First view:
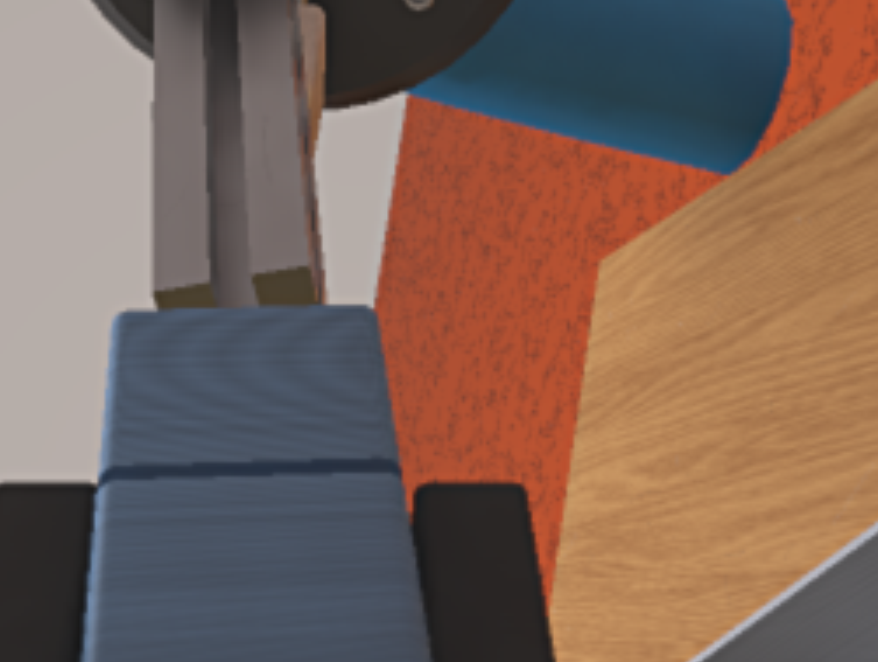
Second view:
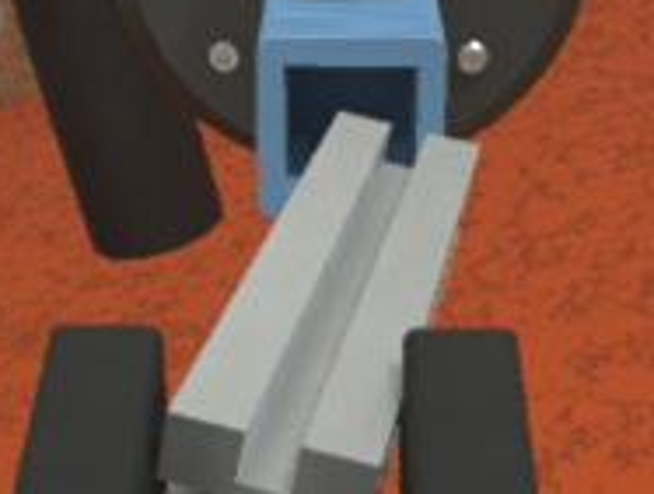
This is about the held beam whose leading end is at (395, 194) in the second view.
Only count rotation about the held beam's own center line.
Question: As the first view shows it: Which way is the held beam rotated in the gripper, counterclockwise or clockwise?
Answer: counterclockwise
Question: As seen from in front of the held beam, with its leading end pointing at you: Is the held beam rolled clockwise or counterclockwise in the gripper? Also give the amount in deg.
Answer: counterclockwise, 10°
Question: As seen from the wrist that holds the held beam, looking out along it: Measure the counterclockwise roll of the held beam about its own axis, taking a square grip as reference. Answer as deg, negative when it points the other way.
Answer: -10
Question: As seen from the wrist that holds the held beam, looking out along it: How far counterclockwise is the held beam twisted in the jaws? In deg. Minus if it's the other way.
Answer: -10
